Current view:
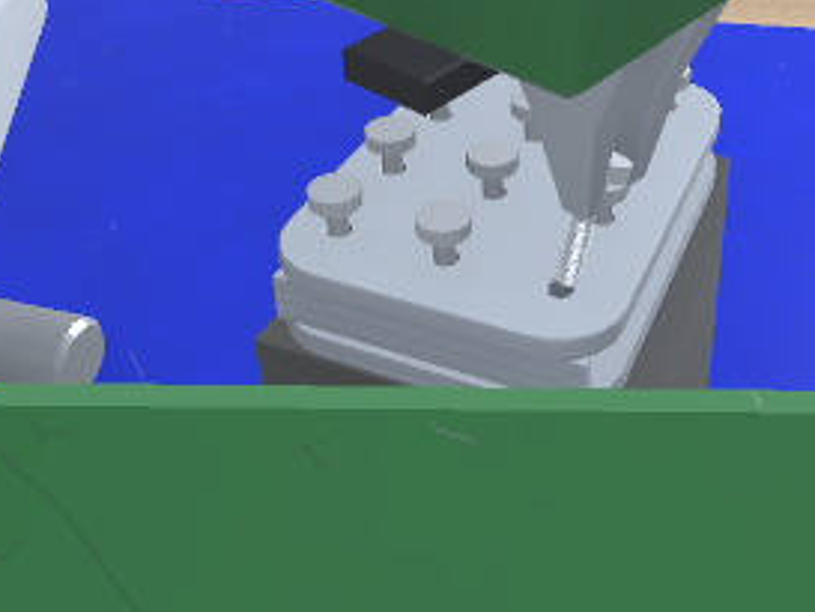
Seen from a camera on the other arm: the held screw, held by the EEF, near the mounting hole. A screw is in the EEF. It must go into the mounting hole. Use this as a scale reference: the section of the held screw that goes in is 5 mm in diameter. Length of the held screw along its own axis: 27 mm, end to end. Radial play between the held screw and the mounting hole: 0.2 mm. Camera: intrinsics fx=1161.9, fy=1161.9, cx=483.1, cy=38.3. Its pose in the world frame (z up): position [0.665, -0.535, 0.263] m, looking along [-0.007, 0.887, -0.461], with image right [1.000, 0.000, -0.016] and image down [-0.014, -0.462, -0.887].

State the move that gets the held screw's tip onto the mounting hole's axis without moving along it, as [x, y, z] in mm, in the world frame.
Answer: [-0.9, 1.5, 0.0]
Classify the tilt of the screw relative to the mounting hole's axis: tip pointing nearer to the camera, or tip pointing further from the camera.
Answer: nearer
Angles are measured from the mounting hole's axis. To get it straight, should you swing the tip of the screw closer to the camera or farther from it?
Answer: farther
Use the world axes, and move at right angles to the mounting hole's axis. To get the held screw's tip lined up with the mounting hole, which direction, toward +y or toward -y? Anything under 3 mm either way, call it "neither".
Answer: neither
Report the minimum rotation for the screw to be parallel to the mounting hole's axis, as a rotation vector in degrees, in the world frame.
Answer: [16, -17, 0]
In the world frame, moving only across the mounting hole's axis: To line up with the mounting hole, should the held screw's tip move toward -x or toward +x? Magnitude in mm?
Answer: -x, 0.9 mm
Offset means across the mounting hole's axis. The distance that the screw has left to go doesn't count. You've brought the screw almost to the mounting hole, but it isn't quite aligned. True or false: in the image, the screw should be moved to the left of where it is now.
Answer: True
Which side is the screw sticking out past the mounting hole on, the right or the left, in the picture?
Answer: right
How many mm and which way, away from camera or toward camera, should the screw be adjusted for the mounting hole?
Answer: 1.4 mm away from the camera.
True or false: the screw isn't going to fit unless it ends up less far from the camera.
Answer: False
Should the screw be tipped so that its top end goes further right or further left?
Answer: left
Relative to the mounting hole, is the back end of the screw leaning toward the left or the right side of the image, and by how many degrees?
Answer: Toward the right side, 15 degrees
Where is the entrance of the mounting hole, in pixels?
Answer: (559,287)
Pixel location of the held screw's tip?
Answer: (564,282)
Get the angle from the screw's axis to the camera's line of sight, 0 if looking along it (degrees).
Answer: 69°
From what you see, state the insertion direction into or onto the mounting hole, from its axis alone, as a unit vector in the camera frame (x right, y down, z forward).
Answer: [0.02, 0.89, 0.46]
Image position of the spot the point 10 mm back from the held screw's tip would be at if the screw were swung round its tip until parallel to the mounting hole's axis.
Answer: (565,242)
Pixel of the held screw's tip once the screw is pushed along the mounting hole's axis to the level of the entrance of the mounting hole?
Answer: (564,292)
